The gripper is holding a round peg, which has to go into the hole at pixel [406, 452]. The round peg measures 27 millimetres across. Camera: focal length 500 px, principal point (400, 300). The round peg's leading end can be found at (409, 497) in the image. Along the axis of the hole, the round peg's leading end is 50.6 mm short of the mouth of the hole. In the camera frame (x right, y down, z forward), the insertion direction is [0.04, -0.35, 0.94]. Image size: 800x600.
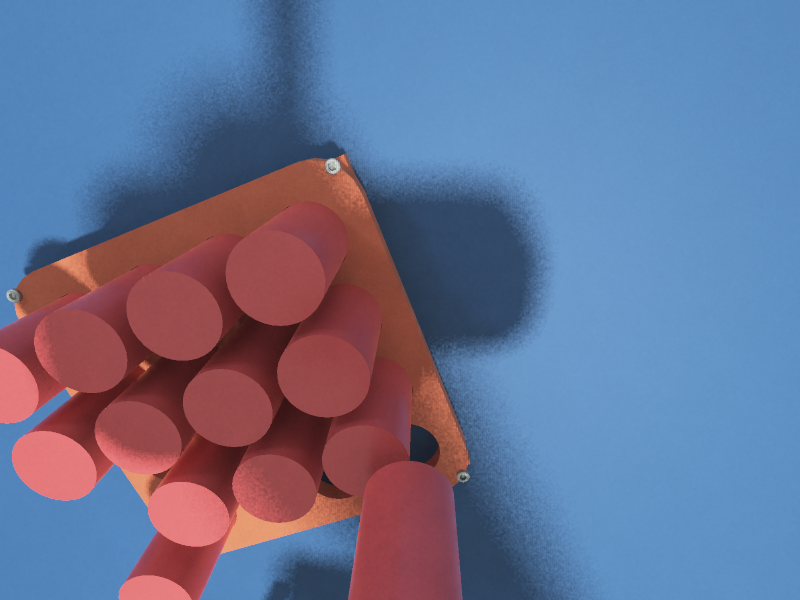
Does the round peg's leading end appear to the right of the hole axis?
Yes

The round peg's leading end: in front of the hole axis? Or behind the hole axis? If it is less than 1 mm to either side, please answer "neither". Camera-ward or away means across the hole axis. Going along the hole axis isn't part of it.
In front

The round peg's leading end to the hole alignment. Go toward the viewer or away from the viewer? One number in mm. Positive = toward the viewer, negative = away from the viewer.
-22.1

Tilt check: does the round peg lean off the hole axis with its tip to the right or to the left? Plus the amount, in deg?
0°

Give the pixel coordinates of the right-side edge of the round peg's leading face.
(453, 500)

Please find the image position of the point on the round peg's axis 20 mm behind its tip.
(407, 552)

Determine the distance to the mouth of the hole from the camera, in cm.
21.5 cm

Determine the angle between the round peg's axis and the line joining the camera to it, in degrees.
42°

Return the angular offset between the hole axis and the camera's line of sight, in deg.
37°

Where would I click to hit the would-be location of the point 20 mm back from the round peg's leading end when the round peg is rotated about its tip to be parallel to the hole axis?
(407, 552)

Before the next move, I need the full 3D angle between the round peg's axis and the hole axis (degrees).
0°
